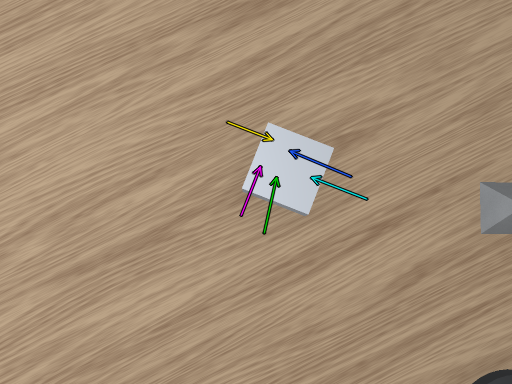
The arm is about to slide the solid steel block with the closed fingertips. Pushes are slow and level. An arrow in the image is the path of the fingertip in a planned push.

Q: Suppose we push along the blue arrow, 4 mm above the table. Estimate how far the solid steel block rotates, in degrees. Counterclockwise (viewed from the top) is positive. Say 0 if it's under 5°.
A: 38
